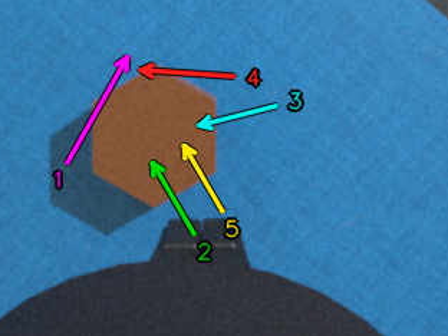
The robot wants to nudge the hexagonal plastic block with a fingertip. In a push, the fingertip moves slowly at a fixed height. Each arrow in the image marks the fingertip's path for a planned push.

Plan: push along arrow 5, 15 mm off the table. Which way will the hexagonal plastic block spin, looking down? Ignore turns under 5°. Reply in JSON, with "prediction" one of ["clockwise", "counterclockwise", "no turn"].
{"prediction": "counterclockwise"}
